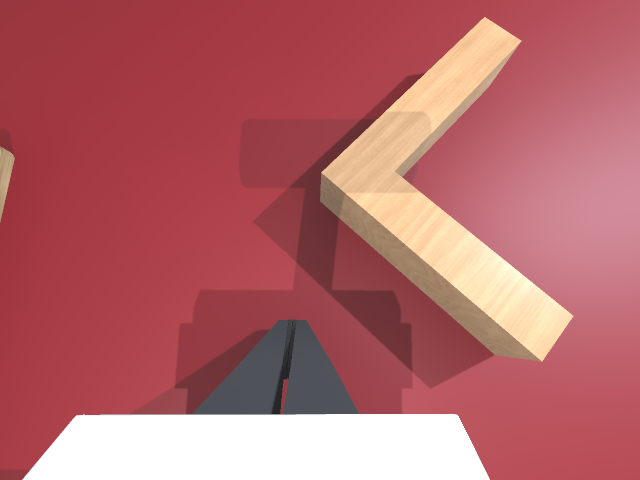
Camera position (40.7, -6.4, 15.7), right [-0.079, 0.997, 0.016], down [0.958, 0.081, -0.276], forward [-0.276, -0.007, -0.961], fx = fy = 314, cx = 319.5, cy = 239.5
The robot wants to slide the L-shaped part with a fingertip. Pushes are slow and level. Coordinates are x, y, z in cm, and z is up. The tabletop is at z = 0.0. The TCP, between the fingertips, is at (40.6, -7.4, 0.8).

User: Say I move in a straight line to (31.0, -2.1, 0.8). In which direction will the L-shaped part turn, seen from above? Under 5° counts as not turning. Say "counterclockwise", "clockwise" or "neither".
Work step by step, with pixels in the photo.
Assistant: The push goes from (292, 325) to (410, 149).
In the photo, it goes mostly up.
The center of mass is at (429, 178). Projected to the push's height, it's at (423, 185).
The push's line passes left of the center of mass.
Pushing up, left of the center of mass, turns it clockwise.
Answer: clockwise
